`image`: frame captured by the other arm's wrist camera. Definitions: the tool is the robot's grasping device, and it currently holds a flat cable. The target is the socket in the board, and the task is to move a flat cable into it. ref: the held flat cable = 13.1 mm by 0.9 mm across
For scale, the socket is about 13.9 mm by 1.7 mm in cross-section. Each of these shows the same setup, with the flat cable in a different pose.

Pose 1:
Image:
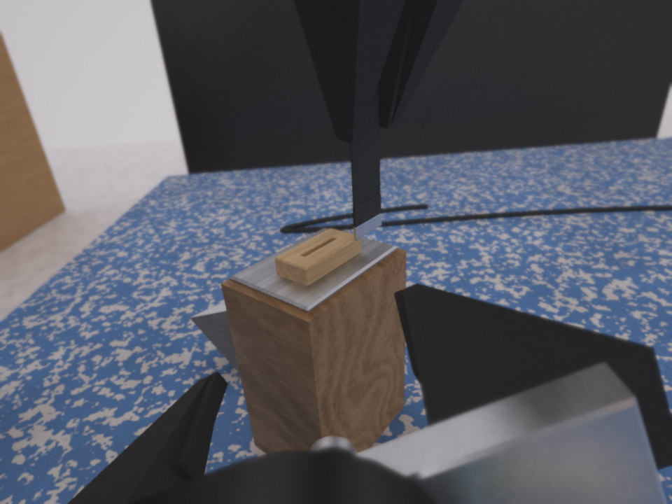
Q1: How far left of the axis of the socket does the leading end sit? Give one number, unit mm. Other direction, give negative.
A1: -14
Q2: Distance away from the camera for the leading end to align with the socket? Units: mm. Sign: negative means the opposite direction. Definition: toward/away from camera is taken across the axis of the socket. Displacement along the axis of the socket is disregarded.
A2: -7
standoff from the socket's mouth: 0 mm

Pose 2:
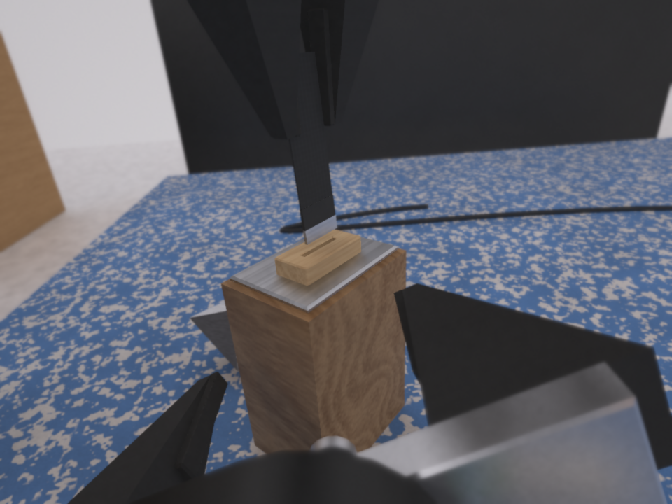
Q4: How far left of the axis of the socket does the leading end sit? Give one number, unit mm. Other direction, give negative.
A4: -1
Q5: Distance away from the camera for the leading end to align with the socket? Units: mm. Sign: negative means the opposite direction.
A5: -2
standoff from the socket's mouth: 2 mm

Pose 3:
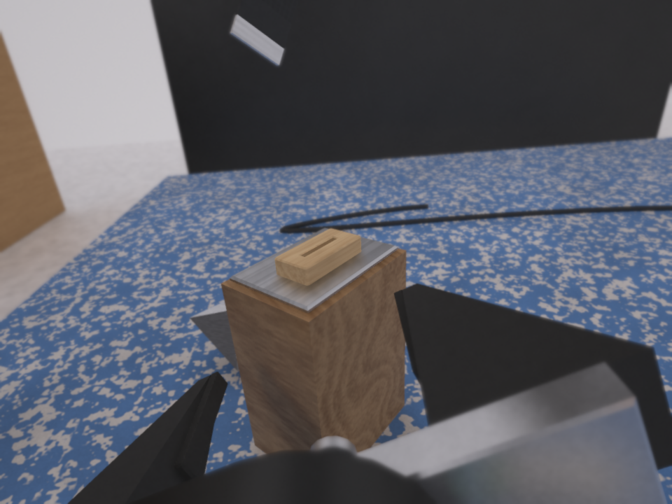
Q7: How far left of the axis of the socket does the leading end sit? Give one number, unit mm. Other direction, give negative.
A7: 10
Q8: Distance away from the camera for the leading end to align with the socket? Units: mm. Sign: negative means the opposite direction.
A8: 0
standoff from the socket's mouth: 50 mm

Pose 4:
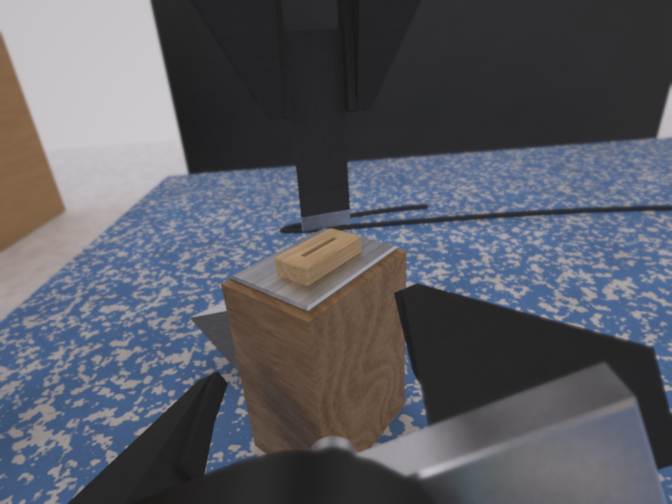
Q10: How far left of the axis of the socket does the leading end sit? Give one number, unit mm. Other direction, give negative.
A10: -2
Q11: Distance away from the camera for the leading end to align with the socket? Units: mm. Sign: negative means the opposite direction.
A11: 2
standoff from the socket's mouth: 7 mm

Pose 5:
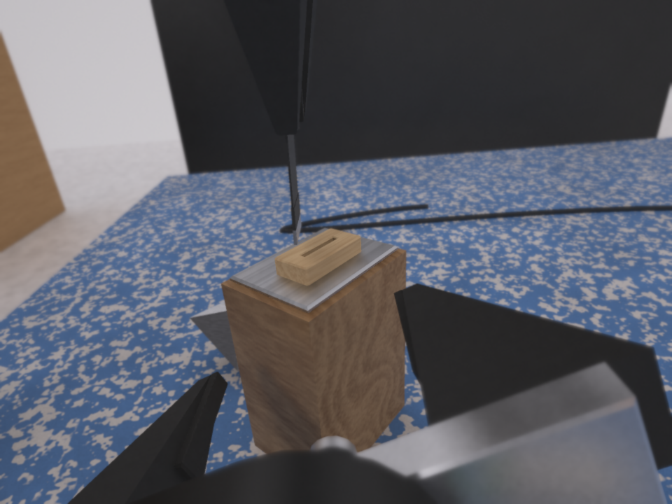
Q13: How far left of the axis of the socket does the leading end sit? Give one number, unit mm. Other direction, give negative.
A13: 6
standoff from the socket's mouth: 4 mm

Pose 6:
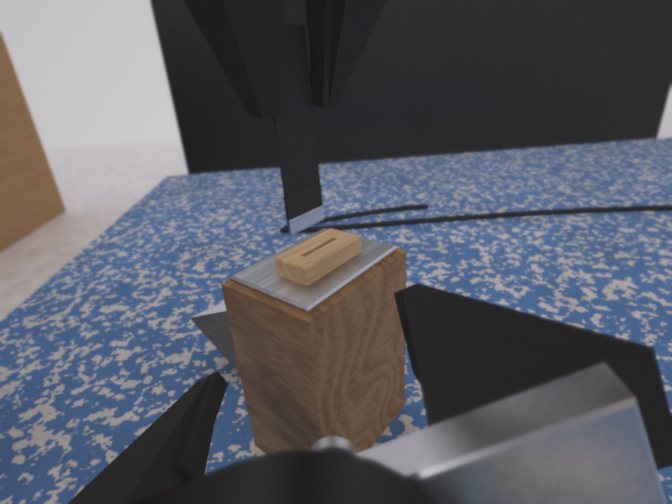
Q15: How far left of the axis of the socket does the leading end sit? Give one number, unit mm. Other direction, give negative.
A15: 3
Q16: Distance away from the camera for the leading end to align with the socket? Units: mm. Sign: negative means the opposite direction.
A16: 5
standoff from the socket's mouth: 8 mm

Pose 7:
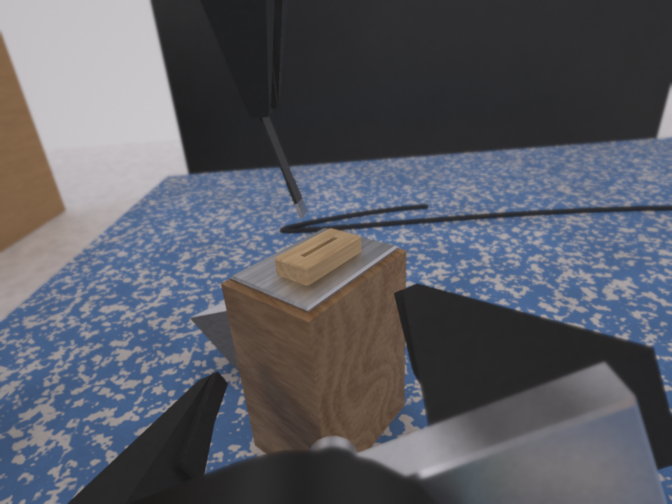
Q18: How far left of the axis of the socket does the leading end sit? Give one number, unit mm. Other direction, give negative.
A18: 3
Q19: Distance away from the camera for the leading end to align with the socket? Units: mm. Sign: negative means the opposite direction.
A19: -4
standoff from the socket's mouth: 8 mm

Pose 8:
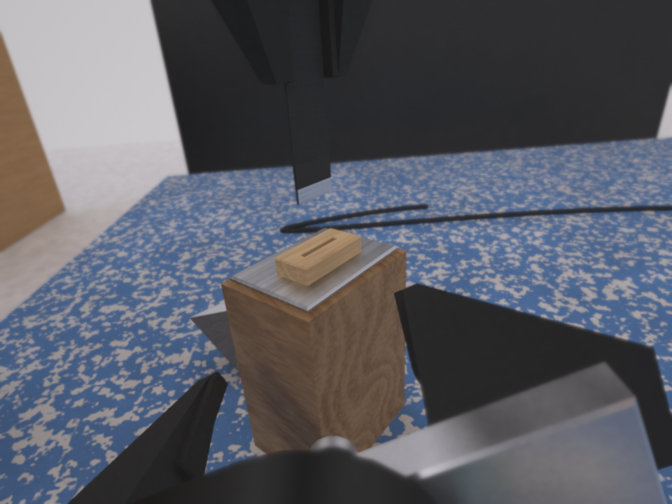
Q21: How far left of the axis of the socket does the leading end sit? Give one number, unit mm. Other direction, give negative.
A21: 0
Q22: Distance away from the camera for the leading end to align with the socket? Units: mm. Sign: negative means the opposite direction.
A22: 0
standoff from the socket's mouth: 14 mm
